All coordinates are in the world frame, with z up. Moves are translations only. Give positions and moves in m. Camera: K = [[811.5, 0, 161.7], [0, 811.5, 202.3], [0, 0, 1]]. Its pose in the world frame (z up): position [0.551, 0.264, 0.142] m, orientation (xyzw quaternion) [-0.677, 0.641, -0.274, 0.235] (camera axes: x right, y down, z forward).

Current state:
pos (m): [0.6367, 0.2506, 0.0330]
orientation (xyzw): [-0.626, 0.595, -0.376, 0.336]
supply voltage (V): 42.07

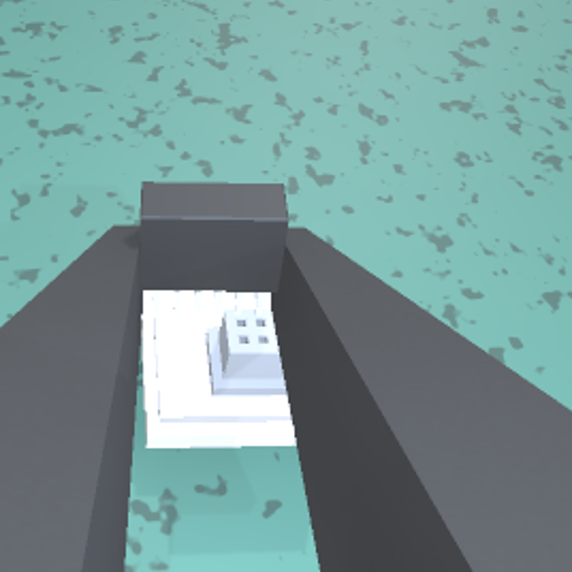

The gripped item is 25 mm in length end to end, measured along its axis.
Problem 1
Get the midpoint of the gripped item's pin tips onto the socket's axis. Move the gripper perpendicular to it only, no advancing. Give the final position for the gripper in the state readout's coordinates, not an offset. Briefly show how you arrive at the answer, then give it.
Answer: Now at [0.6367, 0.2506, 0.0330]
Move by [0.0006, -0.0160, 0.0000]
x: 0.6367 + 0.0006 = 0.6373
y: 0.2506 - 0.0160 = 0.2346
z: 0.0330 + 0.0000 = 0.0330
So: [0.6373, 0.2346, 0.0330]
